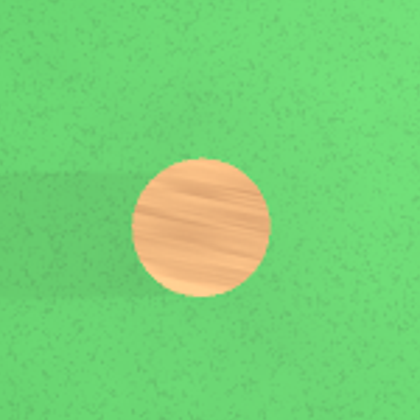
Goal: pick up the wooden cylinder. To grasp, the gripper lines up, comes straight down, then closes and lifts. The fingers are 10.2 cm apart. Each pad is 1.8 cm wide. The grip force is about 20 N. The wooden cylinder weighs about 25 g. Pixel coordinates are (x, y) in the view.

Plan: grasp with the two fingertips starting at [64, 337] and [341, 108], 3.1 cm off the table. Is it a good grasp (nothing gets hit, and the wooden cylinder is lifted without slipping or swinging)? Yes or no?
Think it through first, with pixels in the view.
Way in: clear.
The fingers overlap it by 0.4 cm from their tips.
Width at the pads: 3.8 cm
Once gripped, the pads press on it head-on.
Weight: about 25 g
Center of mass: [204, 230], 0.1 cm horizontally from the middle of where it's gripped
The pads can hold that.
Answer: Yes
